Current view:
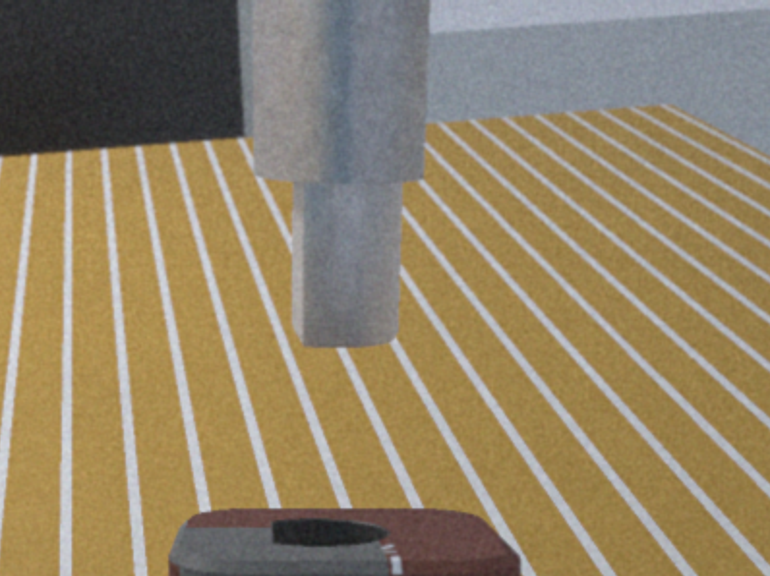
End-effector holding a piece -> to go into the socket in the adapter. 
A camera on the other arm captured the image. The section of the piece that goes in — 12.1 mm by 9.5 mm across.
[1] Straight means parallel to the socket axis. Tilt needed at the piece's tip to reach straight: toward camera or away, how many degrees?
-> Toward, 8°
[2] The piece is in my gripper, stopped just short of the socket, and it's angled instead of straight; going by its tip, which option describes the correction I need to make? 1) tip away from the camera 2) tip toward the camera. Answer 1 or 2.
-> 2
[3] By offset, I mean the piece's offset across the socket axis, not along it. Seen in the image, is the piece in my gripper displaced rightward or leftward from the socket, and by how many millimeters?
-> Rightward, 1.4 mm
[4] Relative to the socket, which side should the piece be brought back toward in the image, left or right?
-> Left
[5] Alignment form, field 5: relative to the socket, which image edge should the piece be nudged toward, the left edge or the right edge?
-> Left edge
